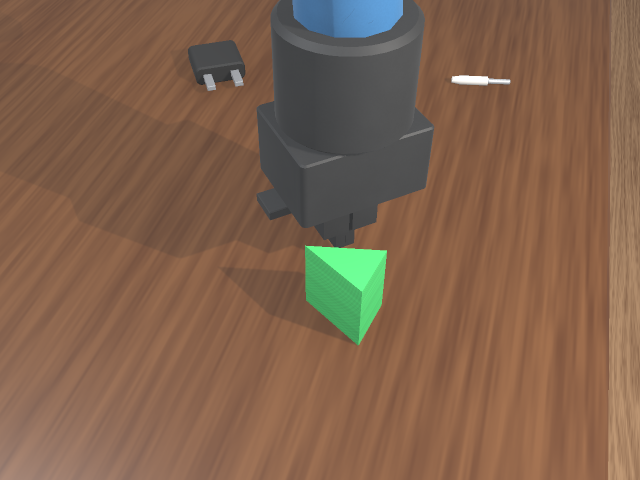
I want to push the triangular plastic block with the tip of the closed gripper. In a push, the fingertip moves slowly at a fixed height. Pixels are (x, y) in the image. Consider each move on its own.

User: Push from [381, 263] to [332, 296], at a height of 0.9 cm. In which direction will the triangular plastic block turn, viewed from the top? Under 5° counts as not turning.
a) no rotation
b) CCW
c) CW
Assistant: b

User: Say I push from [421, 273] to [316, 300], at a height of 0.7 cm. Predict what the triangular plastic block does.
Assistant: It slides, and turns counterclockwise by about 35° (seen from above).
